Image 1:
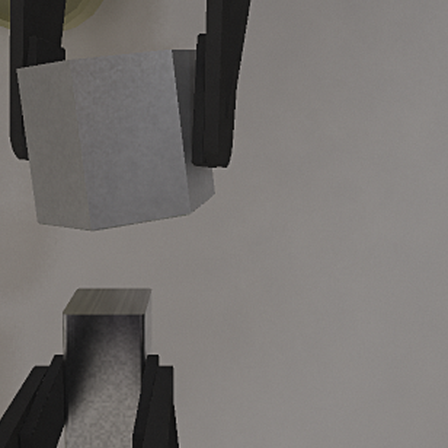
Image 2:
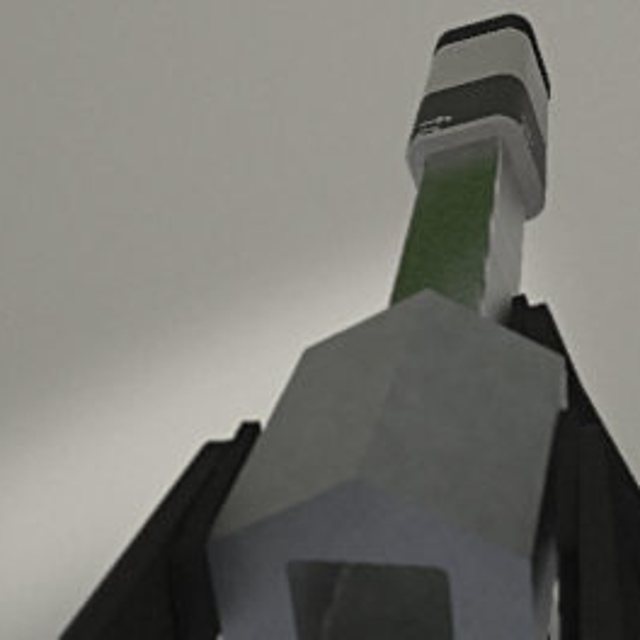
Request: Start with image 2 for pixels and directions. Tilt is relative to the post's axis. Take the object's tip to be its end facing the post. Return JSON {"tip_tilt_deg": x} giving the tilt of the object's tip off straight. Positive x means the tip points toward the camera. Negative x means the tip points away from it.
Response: {"tip_tilt_deg": 2.5}
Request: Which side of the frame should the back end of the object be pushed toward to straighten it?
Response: Right
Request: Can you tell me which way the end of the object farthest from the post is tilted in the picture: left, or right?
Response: Left
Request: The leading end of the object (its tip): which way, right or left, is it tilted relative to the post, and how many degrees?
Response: Right, 6.0°
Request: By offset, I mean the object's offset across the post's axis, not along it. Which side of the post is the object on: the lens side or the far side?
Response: the lens side
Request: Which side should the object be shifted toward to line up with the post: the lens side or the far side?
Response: the far side
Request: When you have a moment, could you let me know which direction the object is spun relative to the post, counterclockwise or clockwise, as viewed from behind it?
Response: Clockwise
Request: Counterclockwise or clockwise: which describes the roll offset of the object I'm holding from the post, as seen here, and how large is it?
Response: Clockwise, 14.5°.
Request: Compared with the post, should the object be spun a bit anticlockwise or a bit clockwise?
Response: anticlockwise
